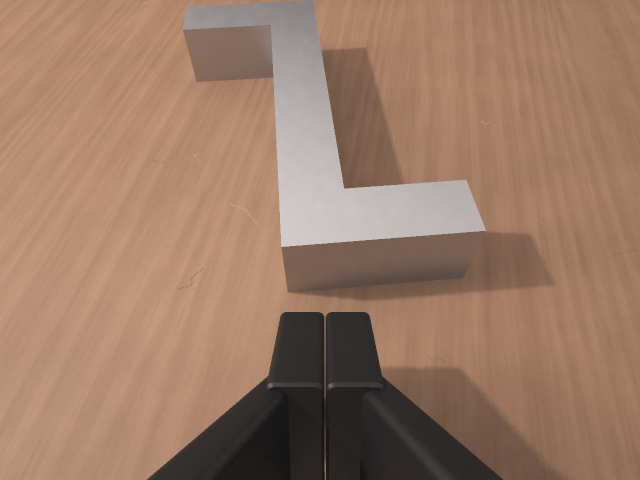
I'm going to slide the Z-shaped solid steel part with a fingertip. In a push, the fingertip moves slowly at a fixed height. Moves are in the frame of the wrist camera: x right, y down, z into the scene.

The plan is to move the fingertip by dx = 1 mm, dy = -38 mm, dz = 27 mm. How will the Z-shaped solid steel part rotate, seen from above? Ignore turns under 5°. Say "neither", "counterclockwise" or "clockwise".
neither

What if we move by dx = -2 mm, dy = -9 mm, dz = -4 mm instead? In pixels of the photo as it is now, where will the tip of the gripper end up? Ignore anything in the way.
(315, 327)
